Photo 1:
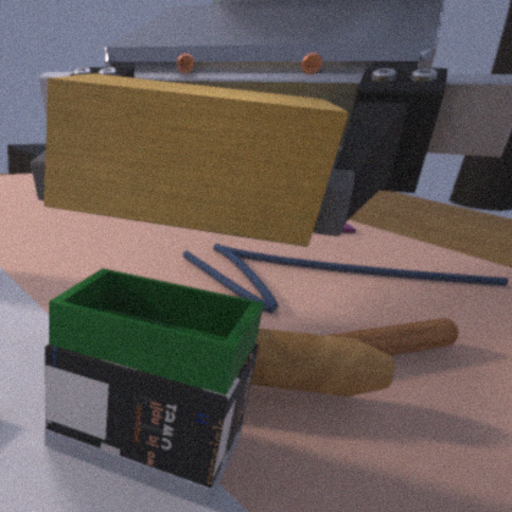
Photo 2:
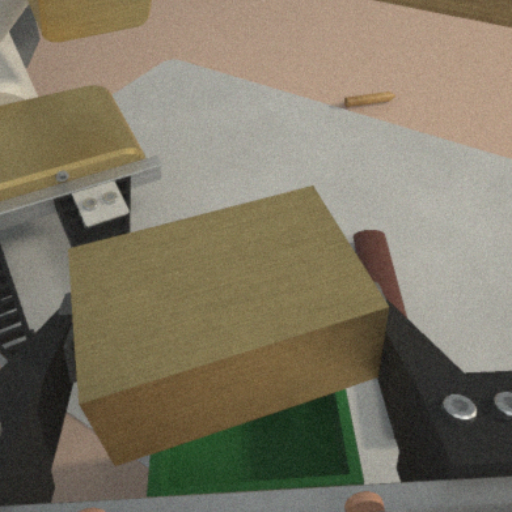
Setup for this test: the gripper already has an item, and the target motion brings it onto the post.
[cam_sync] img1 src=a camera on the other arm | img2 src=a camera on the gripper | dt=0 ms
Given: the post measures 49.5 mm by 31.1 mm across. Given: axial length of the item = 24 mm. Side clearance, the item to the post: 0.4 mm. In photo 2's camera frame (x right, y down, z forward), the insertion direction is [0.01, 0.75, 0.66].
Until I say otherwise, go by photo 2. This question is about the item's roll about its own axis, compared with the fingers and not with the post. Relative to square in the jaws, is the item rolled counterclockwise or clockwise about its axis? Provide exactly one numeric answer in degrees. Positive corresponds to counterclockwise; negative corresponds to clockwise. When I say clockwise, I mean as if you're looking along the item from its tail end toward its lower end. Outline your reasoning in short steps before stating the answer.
Across its lower end, its midline runs from (105, 384) to (342, 311)
Square in the fingers, that would run from (106, 357) to (350, 335)
So it's rolled about 14° counterclockwise
So: 14
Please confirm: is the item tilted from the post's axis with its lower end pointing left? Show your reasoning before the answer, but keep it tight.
Lower end at (228, 346)
20 mm back along its center line: (218, 289)
If it were straight, that would be at (224, 289)
The difference has a component of 5.3 px left
At about 5.1 px/mm, that's 5.3 / 5.1 = 1.0 mm
Its tail end leans asin(1.0 / 20) = 3° that way, so its lower end points right
So: no
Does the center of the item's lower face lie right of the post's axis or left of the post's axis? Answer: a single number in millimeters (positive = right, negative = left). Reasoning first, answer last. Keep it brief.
Lower end at (228, 346), post at (252, 423)
Gap along the axis ≈ 26.8 mm
Pushed straight on, it lands at (234, 406)
Its miss has a component of 17.3 px left
Scale that way ≈ 3.99 px/mm
Offset = 17.3 / 3.99 = 4.3 mm
So: -4.3
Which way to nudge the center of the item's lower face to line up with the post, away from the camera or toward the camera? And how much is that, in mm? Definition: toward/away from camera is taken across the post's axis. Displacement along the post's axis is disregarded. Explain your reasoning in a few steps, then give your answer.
Photo 2: lower end at (228, 346), post at (252, 423)
Photo 1: lower end at (179, 206), post at (158, 301)
Let g be the gap along the axis, d the offset away from photo 2's camera, and s the offset to the right in photo 2
s ≈ -4.3 mm
In photo 2 it looks 15.9 mm out along the axis: 0.44 g + 0.9 d + 0.03 s = 15.9
In photo 1 it looks 22.4 mm out along the axis: 0.92 g - 0.36 d + 0.12 s = 22.4
Solving: g = 26.8 mm, d = 4.7 mm
So: 4.7 mm toward
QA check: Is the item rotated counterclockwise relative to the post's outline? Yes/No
Yes
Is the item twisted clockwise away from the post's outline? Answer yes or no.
No
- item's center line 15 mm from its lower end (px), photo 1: (191, 136)
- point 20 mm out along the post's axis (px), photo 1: (166, 227)
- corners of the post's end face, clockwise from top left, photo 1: (48, 301), (102, 267), (264, 302), (234, 348)
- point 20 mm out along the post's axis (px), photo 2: (250, 381)
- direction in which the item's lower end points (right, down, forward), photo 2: [0.06, 0.74, 0.66]
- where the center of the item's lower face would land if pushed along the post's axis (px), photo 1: (167, 311)
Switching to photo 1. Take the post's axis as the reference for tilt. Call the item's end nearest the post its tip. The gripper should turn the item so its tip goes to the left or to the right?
So the tip goes to the right.
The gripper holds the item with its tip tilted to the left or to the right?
The tip is tilted to the left.
